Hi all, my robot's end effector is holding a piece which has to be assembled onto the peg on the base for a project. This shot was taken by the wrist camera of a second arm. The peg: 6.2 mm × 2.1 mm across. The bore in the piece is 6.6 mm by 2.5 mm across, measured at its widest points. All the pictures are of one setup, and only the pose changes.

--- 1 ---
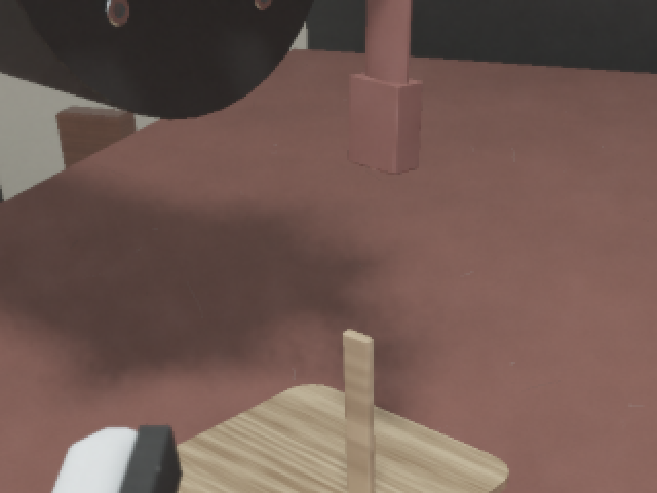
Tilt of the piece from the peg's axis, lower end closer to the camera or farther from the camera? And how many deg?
1° closer
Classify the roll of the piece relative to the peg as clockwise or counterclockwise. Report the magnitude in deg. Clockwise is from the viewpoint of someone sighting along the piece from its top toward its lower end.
0°
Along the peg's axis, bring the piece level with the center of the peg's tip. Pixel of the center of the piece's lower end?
(383, 318)

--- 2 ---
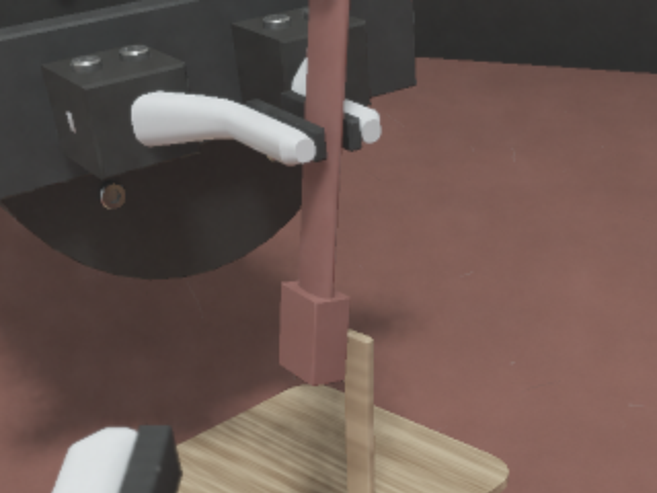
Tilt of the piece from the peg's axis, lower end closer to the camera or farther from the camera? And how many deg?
5° closer
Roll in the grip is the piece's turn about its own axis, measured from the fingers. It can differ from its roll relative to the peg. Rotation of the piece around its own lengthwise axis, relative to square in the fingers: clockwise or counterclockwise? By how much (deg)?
0°
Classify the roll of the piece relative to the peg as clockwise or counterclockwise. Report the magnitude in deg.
14° clockwise
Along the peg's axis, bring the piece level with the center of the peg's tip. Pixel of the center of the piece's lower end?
(312, 382)

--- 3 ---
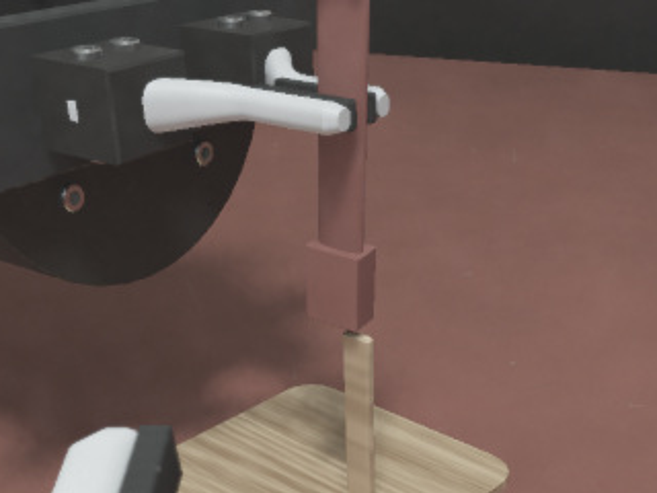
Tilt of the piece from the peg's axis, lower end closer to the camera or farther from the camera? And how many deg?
4° farther
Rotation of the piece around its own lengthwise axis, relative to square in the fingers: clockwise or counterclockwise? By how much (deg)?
4° counterclockwise
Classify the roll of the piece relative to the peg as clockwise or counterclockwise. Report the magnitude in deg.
12° counterclockwise
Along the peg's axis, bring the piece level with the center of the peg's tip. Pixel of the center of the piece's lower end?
(340, 329)

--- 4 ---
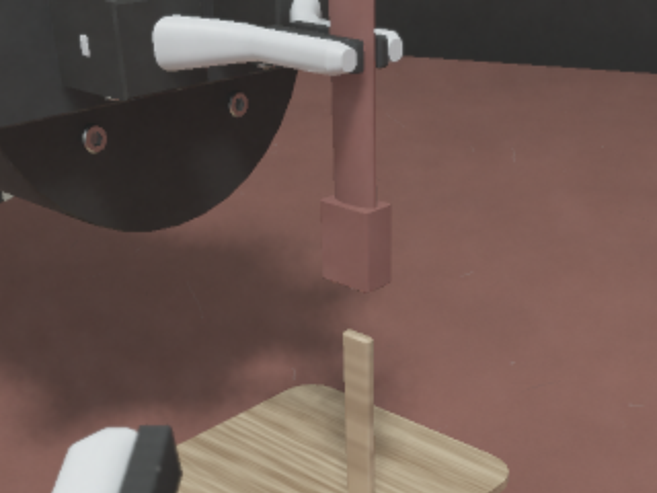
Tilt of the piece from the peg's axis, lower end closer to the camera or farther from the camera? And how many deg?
0°
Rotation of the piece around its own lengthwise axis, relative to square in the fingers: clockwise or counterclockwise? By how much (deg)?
0°
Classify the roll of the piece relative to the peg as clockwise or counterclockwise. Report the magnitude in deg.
0°
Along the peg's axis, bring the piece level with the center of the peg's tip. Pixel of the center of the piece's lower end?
(357, 334)

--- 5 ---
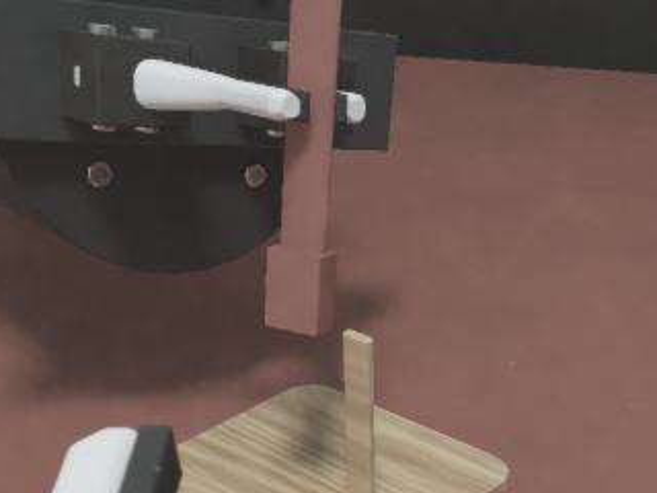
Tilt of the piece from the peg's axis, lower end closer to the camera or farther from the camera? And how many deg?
9° closer
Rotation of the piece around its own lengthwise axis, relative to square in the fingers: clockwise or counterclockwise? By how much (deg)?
28° counterclockwise
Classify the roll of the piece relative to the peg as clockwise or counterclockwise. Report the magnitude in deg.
15° counterclockwise
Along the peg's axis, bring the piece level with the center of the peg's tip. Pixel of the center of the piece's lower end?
(299, 335)

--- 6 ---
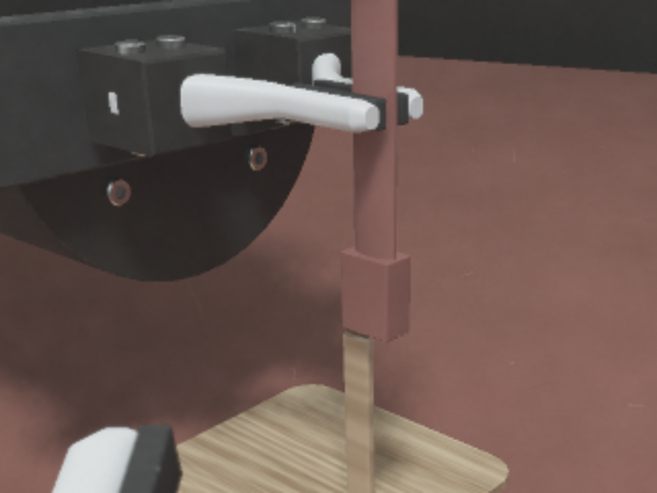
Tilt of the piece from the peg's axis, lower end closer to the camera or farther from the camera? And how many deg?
2° closer
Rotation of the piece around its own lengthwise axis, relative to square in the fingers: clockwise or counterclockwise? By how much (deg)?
0°
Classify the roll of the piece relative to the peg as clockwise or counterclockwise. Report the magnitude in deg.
0°
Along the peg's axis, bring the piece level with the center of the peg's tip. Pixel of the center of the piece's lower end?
(376, 340)

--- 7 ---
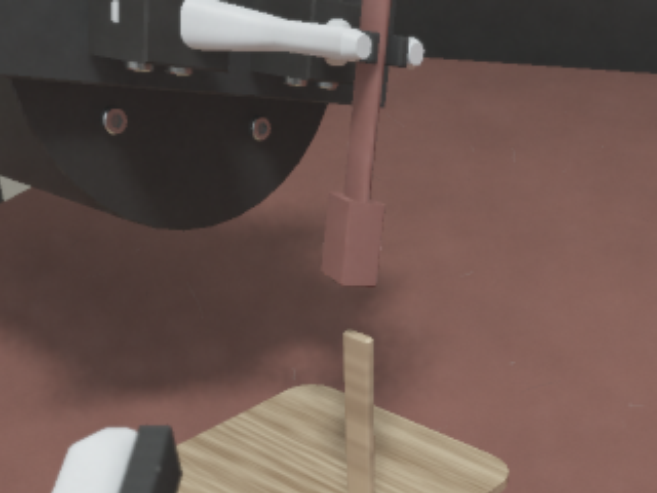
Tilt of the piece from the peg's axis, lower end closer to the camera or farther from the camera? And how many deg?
10° closer
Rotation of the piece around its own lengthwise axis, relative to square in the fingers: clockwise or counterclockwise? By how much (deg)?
23° clockwise
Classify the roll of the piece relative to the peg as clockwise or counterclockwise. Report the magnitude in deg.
27° clockwise
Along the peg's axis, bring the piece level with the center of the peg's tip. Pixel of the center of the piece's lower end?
(349, 333)

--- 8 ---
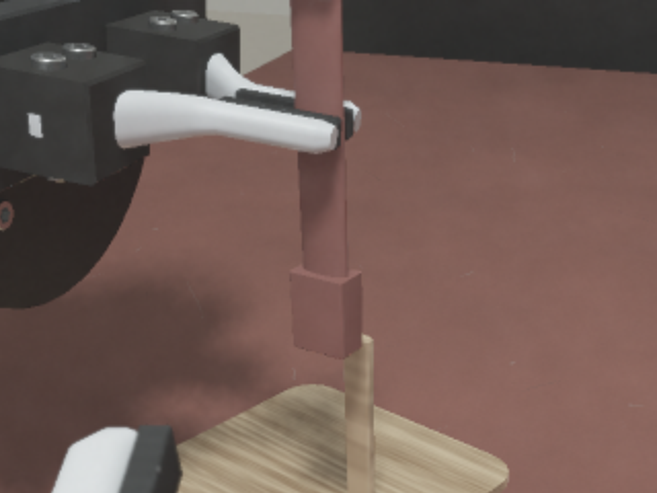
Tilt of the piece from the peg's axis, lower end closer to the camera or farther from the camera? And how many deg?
0°
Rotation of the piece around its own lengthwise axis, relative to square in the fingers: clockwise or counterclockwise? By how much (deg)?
14° clockwise
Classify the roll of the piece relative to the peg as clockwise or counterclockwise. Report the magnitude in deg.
9° counterclockwise
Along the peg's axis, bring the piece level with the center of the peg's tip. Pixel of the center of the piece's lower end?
(328, 347)
